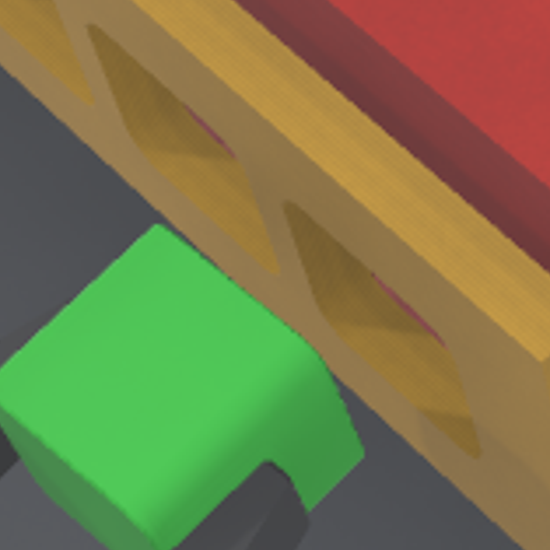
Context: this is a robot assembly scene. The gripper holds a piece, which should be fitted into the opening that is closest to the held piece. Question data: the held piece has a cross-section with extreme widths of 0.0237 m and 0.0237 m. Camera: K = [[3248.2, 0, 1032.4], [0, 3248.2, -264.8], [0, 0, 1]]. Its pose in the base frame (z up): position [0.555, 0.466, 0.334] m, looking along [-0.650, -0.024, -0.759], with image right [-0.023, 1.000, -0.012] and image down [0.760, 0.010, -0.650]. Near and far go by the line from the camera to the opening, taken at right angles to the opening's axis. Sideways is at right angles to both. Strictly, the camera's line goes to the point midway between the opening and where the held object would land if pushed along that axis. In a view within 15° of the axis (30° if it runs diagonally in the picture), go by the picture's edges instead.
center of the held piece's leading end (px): [262, 340]
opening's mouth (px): [382, 331]
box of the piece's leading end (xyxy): [149, 211, 372, 464]
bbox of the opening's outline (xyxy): [274, 184, 488, 473]
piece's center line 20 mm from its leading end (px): [103, 494]
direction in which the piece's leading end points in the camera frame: [0.63, -0.63, 0.46]
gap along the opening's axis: 0.0103 m
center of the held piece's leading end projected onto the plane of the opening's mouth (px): [346, 270]

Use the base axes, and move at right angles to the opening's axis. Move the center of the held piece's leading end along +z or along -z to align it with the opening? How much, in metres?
-z, 0.0074 m

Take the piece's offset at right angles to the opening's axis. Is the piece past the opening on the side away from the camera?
No

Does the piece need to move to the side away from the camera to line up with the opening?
Yes

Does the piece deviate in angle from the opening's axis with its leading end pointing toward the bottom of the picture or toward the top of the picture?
up

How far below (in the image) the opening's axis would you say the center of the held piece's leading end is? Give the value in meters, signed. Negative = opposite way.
-0.0068

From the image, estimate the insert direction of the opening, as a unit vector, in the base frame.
[-0.75, 0.66, 0.00]

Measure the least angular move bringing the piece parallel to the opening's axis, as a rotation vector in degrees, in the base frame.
[-2, -2, -4]

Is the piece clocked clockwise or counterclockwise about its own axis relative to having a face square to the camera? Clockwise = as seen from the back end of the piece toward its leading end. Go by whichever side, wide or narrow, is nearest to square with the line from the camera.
counterclockwise
